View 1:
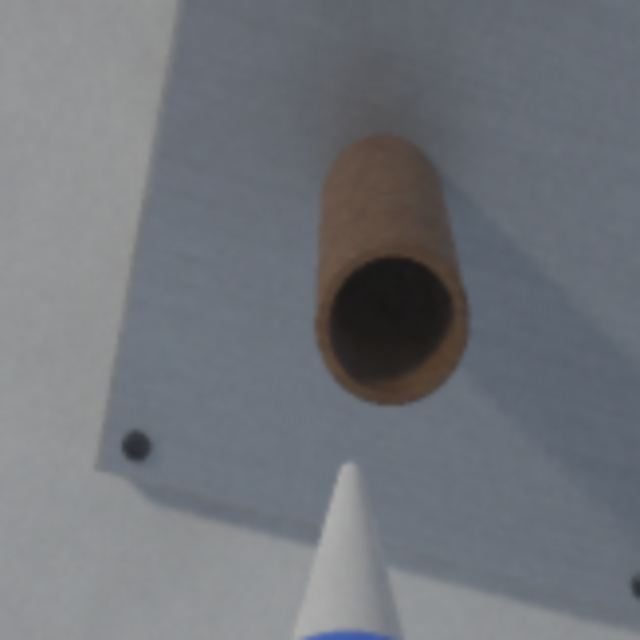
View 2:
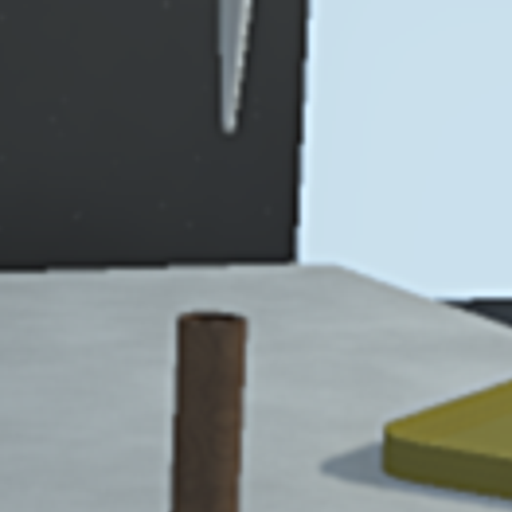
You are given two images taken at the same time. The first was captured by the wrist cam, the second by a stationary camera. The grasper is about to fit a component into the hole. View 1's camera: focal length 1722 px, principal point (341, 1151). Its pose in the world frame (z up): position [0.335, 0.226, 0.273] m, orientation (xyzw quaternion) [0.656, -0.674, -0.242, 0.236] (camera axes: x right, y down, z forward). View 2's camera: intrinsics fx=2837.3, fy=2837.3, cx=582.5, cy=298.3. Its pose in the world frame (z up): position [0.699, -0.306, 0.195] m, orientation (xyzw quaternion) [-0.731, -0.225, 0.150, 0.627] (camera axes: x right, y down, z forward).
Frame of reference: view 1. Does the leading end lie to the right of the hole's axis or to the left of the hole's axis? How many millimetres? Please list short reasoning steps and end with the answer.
Leading end at (351, 475), hole at (392, 326)
Gap along the axis ≈ 44.5 mm
Pushed straight in, it lands at (349, 340)
Its miss has a component of 42.6 px left
Scale that way ≈ 9.18 px/mm
Offset = 42.6 / 9.18 = 4.6 mm
=> left, 4.6 mm
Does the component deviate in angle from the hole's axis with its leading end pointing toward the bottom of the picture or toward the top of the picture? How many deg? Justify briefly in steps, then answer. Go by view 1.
Leading end at (351, 475)
30 mm back along its center line: (349, 604)
If it were straight, that would be at (352, 605)
The difference has a component of 1.5 px toward the top of the picture
At about 12.77 px/mm, that's 1.5 / 12.77 = 0.1 mm
Its rear end leans asin(0.1 / 30) = 0° that way
=> 0°
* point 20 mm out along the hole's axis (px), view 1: (396, 379)
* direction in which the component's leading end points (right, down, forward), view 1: [0.01, -0.63, 0.77]
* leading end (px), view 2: (228, 129)
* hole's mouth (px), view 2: (212, 317)
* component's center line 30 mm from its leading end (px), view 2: (234, 3)
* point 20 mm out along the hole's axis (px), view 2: (216, 234)
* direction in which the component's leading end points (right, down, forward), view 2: [-0.07, 0.98, 0.16]
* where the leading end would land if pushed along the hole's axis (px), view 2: (220, 314)
